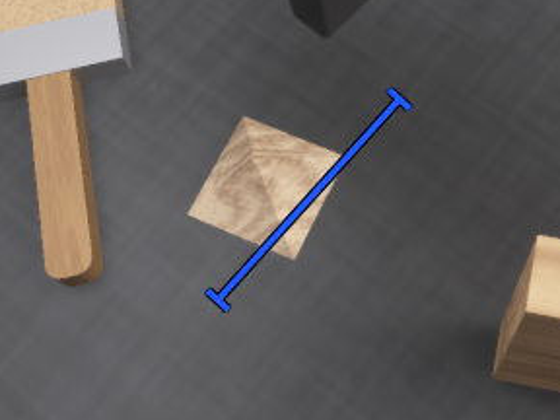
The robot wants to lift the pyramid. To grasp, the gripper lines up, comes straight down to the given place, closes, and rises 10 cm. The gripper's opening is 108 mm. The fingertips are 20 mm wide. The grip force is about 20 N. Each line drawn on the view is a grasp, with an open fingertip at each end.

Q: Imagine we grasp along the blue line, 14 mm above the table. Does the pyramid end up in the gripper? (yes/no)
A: no
